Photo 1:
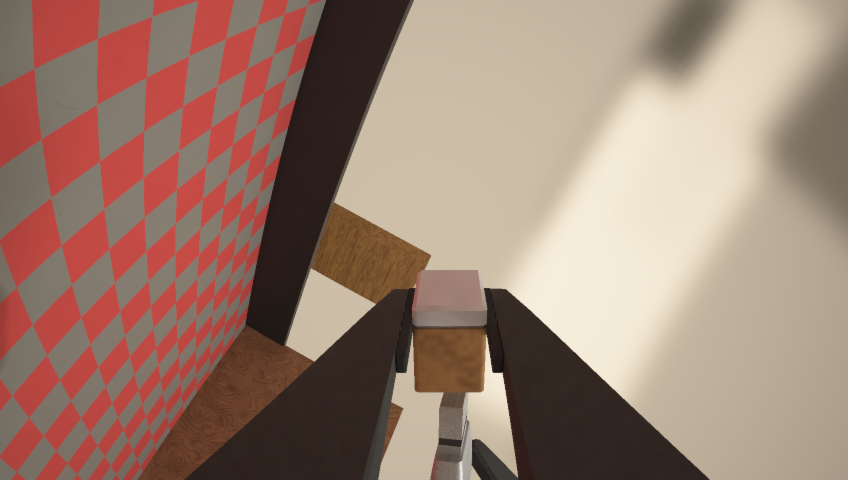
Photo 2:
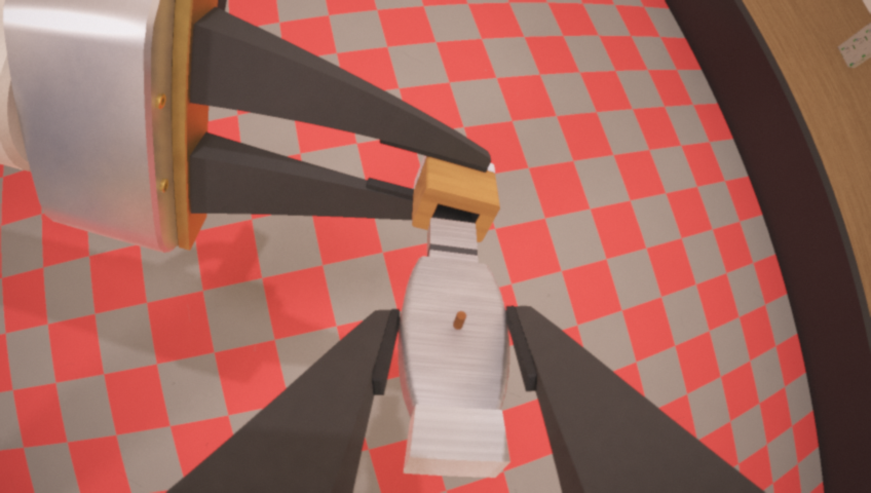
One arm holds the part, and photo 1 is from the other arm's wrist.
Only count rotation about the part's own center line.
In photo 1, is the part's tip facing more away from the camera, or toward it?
Toward
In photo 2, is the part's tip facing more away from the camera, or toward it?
Away
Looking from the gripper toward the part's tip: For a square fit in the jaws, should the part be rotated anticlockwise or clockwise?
Anticlockwise
